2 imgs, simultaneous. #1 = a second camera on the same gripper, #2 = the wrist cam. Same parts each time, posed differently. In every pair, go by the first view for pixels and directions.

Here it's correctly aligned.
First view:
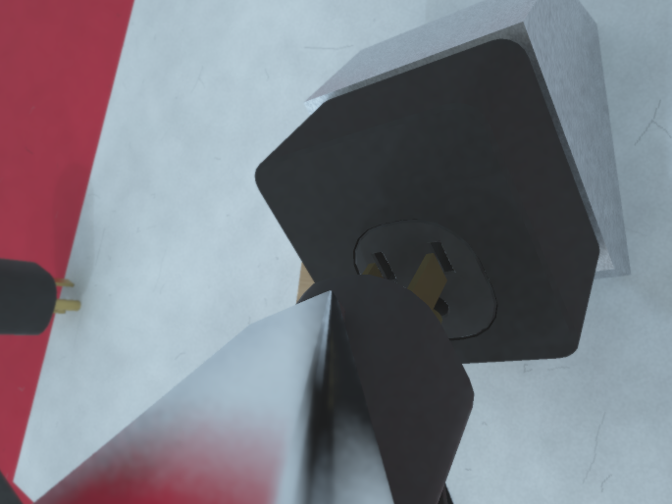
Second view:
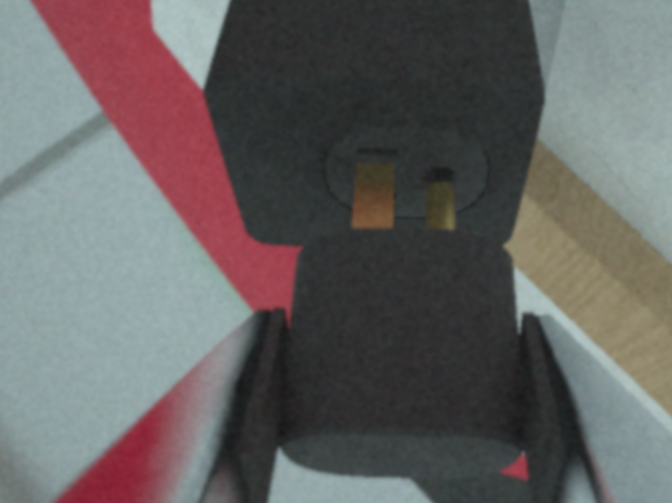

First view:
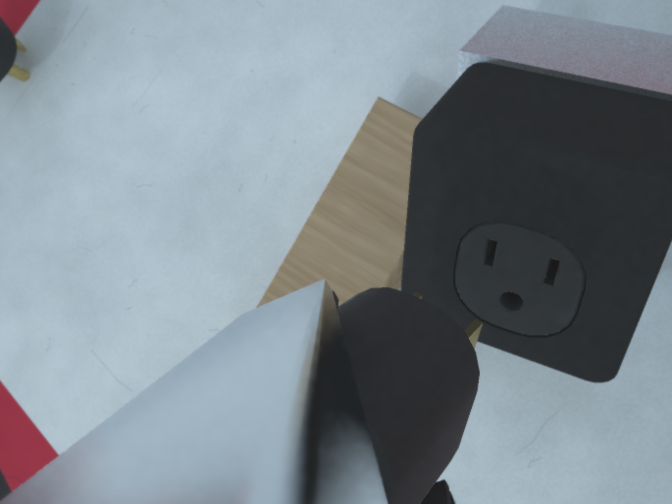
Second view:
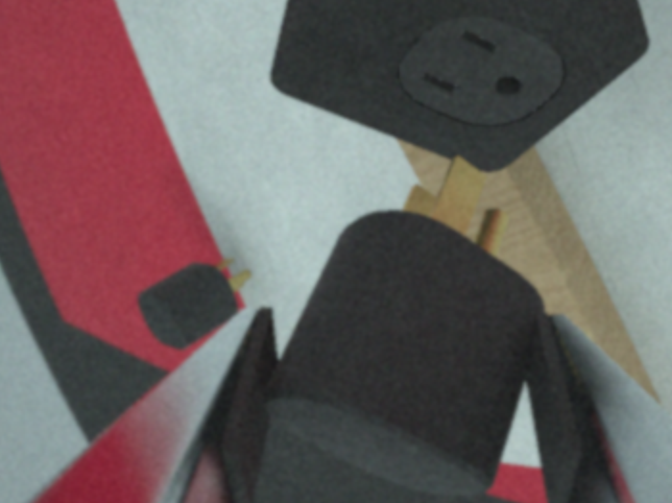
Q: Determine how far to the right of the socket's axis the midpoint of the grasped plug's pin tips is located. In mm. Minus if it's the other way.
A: -8.3
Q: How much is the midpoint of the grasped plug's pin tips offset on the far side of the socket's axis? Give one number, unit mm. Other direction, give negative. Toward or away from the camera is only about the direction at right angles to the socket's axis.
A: 5.3
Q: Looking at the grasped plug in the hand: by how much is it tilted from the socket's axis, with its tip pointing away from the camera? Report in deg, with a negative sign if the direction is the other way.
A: 15
